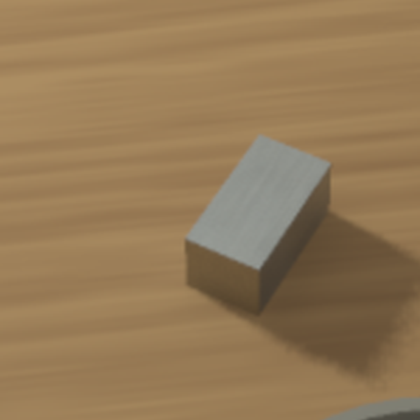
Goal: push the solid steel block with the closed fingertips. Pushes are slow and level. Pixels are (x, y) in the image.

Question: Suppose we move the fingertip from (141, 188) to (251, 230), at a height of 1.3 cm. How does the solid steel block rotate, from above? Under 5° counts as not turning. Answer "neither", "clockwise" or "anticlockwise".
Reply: anticlockwise
